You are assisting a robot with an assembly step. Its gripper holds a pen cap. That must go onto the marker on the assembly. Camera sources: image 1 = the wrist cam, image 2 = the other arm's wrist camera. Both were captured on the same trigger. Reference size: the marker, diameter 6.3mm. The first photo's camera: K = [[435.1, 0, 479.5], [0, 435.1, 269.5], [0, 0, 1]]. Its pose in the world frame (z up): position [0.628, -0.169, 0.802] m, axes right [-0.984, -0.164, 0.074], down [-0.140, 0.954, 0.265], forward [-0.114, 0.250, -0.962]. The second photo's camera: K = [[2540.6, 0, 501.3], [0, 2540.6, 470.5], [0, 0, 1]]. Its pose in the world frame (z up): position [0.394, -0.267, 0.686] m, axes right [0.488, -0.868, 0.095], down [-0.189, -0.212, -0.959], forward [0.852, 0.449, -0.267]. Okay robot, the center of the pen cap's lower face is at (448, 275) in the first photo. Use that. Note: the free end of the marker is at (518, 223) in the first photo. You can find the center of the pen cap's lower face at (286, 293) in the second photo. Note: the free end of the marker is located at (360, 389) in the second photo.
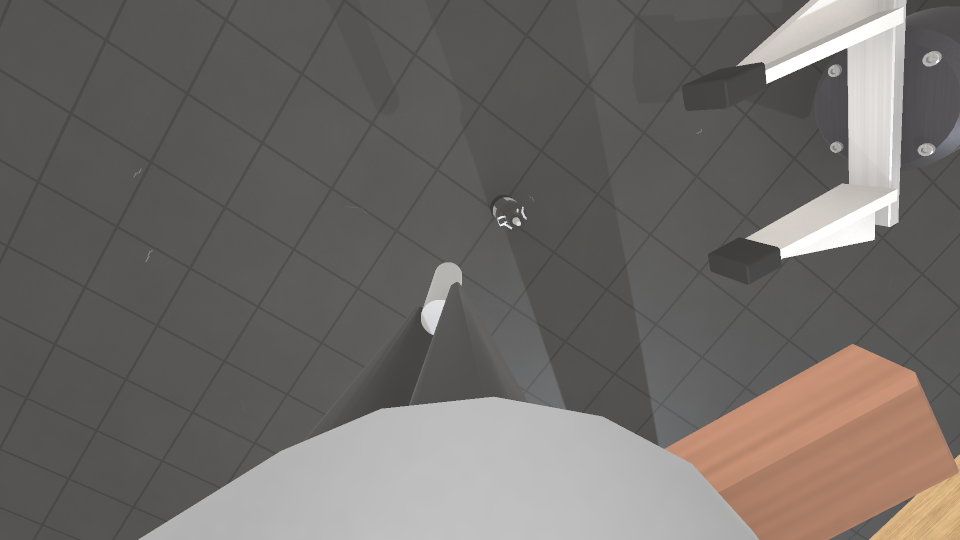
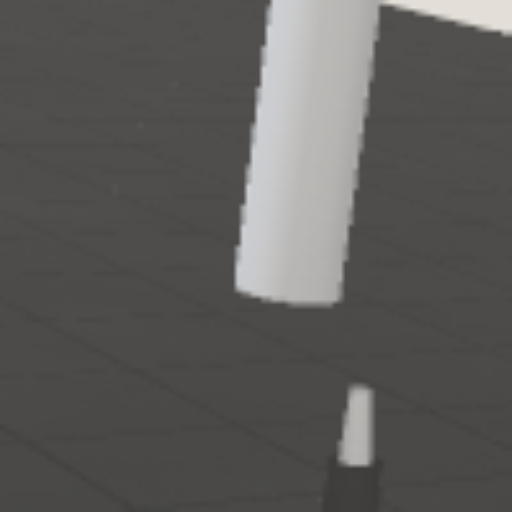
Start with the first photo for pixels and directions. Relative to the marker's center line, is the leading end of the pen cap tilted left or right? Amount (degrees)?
right, 2.8°

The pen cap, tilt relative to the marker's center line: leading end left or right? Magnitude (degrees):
right, 2.8°

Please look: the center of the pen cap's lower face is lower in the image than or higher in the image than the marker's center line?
lower

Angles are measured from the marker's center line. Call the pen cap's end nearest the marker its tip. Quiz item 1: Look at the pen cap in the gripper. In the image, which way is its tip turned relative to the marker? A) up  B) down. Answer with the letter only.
B

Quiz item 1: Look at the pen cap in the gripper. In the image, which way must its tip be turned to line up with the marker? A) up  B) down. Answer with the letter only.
A
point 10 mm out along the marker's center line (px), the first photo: (522, 227)
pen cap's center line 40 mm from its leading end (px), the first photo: (442, 304)
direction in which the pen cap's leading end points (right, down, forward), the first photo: [-0.02, -0.22, 0.97]
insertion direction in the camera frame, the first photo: [-0.07, -0.26, 0.96]
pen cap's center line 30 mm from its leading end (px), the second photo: (323, 15)
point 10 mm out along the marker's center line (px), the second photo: (369, 286)
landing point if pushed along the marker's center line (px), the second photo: (285, 305)
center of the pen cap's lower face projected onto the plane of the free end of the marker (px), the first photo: (448, 274)

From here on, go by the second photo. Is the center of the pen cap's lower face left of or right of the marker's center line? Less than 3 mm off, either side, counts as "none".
left

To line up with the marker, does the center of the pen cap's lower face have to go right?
yes
